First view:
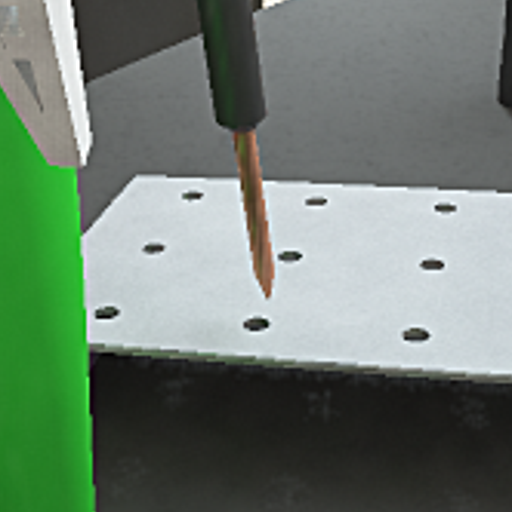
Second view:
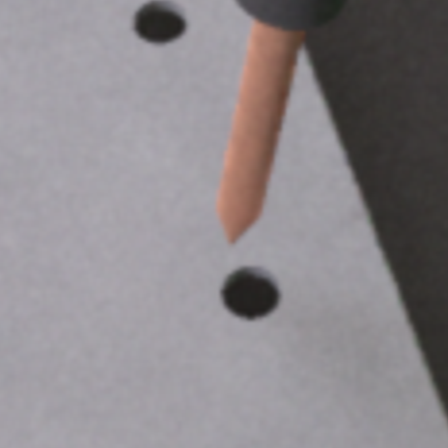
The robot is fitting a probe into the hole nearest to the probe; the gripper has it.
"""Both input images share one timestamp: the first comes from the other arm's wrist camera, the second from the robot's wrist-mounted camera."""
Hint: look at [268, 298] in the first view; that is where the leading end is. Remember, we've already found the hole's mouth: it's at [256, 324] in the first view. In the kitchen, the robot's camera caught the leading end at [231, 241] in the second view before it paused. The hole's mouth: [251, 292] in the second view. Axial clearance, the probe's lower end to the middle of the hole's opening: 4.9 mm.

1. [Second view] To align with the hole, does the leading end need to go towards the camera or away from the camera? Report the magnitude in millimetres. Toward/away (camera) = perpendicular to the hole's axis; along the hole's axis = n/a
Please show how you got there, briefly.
The second view: leading end at [231, 241], hole at [251, 292]
The first view: leading end at [268, 298], hole at [256, 324]
Let g be the gap along the axis, d the offset away from the second view's camera, and s the offset to the right in the second view
s ≈ -1.4 mm
In the second view it looks 4.2 mm out along the axis: 0.49 g + 0.87 d + 0.01 s = 4.2
In the first view it looks 4.5 mm out along the axis: 0.88 g - 0.23 d - 0.42 s = 4.5
Solving: g = 5.0 mm, d = 2.0 mm
Final answer: Towards, 2.0 mm

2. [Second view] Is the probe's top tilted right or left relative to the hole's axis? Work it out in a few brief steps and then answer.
Leading end at [231, 241]
30 mm back along its center line: [277, 34]
If it were straight, that would be at [221, 27]
The difference has a component of 55.5 px right
At about 13.89 px/mm, that's 55.5 / 13.89 = 4.0 mm
Its top leans asin(4.0 / 30) = 8° that way, so its leading end points left
Final answer: Right

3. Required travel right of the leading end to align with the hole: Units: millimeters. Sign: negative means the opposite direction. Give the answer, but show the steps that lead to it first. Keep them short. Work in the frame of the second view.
Leading end at [231, 241], hole at [251, 292]
Gap along the axis ≈ 4.9 mm
Pushed straight in, it lands at [233, 272]
Its miss has a component of 17.3 px left
Scale that way ≈ 11.96 px/mm
Offset = 17.3 / 11.96 = 1.4 mm
Final answer: 1.4
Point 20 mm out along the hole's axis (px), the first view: [250, 224]
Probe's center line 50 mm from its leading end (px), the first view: [230, 43]
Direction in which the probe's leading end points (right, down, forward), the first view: [0.12, 0.84, 0.52]
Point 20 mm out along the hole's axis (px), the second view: [246, 162]
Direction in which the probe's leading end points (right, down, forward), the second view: [-0.12, 0.63, 0.77]
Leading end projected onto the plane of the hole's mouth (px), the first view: [269, 322]
